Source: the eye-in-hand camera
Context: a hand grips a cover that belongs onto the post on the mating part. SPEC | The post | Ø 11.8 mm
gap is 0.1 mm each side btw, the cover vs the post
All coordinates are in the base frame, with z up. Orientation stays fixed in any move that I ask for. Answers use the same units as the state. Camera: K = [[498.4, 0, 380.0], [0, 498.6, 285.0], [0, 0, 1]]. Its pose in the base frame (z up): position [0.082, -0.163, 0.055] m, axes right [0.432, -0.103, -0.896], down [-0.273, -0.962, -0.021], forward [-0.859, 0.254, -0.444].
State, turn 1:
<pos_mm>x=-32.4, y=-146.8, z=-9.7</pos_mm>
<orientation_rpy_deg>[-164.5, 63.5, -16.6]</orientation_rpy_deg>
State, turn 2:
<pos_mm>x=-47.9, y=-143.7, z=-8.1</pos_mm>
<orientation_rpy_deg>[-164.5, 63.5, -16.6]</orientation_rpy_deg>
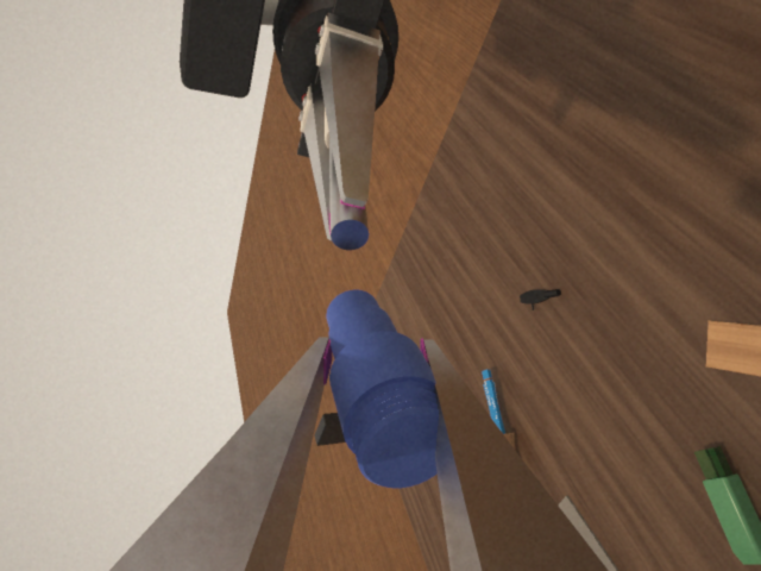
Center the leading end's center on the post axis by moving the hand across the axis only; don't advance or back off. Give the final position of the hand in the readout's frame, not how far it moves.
x=-33.0, y=-133.8, z=-2.6
